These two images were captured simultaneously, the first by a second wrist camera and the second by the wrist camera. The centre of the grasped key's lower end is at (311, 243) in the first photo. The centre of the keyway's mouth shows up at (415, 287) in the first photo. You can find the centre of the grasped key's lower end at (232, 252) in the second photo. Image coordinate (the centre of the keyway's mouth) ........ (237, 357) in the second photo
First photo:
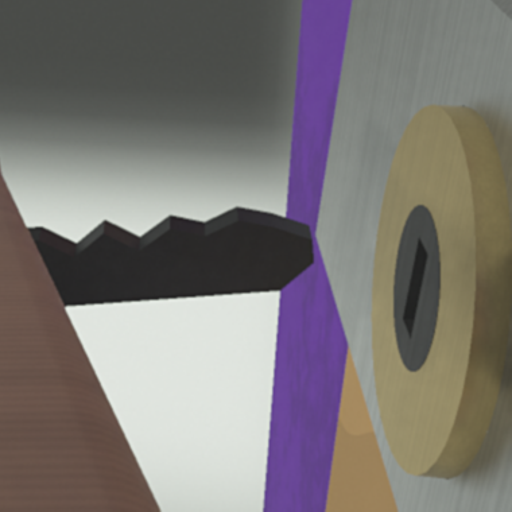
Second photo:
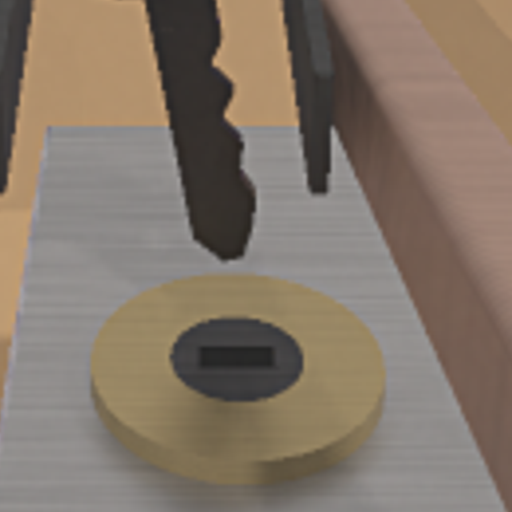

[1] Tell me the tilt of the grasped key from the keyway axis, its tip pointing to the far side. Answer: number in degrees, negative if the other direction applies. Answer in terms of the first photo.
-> -7

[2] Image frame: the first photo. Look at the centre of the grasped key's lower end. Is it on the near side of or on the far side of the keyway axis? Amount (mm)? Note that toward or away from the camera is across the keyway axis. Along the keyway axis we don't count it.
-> 6.0 mm to the far side

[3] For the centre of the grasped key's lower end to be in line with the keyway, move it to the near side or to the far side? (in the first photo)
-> Near side
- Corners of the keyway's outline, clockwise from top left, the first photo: (419, 236), (428, 254), (411, 339), (403, 318)
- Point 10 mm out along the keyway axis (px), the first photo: (285, 278)
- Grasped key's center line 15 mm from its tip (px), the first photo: (135, 258)
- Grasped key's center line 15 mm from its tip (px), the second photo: (204, 115)
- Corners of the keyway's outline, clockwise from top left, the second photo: (198, 347), (274, 347), (276, 367), (199, 367)
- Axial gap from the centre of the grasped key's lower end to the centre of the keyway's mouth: 7.1 mm
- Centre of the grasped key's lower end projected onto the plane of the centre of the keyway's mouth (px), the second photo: (232, 316)
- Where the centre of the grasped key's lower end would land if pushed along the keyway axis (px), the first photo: (398, 249)

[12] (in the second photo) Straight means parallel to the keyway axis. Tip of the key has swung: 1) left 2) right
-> 2

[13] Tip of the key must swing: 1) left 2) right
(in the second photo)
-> 1
